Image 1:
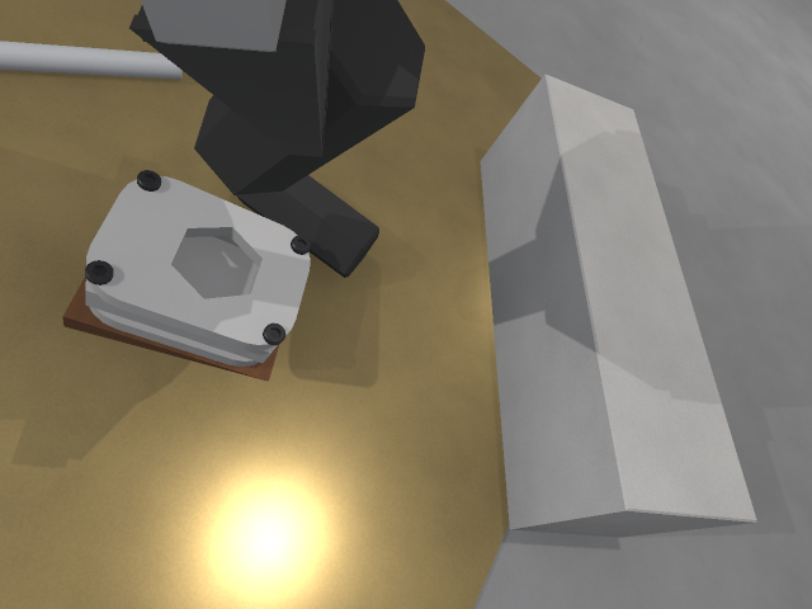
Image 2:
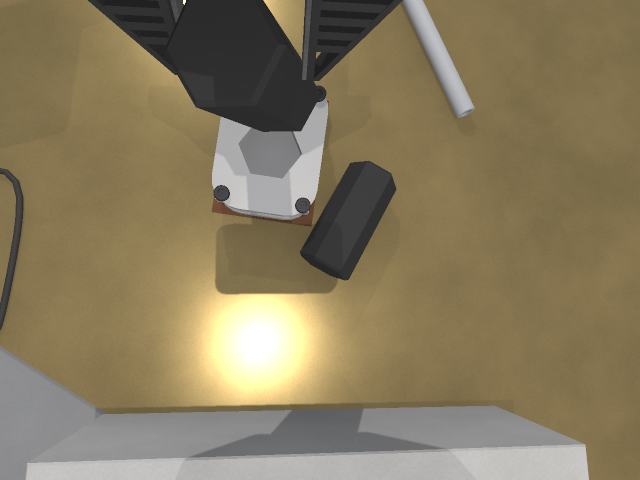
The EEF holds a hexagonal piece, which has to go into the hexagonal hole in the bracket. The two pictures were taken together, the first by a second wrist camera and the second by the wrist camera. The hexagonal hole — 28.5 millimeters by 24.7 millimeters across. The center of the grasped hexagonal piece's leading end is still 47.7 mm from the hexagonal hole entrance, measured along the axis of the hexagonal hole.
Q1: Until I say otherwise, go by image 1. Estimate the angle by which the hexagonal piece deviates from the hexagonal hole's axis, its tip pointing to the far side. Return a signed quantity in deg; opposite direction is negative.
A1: 13

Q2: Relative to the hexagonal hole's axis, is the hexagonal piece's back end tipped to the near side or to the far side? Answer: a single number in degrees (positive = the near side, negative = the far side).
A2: 13

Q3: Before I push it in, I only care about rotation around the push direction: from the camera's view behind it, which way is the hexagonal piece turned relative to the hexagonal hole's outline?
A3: Counterclockwise

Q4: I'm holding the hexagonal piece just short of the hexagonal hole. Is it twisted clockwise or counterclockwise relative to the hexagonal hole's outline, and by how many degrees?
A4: Counterclockwise, 7 degrees.

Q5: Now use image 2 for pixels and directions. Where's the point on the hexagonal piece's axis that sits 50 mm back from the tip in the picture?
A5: (226, 51)

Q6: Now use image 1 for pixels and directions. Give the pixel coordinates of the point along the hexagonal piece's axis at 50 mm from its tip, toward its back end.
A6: (364, 44)

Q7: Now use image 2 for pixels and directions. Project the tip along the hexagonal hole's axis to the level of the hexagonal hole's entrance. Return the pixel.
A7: (280, 139)

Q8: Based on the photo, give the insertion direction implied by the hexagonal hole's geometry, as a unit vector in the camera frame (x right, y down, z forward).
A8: [-0.09, 0.05, 0.99]

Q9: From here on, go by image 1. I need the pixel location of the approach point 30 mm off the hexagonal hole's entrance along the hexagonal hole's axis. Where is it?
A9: (242, 209)

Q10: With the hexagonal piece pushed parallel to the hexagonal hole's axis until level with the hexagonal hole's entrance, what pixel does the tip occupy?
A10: (207, 246)

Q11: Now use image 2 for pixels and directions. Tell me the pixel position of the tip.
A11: (282, 96)

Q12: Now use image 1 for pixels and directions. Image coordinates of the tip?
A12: (245, 149)

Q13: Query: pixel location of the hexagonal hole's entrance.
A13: (219, 261)

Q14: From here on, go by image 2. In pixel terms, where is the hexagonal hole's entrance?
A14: (270, 148)

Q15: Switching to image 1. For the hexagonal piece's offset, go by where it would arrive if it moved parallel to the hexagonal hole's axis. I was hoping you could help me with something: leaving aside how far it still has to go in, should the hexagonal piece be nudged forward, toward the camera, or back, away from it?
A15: forward

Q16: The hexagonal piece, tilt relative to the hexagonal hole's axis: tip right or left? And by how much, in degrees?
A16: left, 14°

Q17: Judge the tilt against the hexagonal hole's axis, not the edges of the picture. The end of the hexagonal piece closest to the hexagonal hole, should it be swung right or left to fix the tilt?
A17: It should be swung right.

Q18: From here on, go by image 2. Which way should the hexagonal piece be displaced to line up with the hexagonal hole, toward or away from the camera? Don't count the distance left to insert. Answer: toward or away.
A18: toward

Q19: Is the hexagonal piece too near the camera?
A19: No
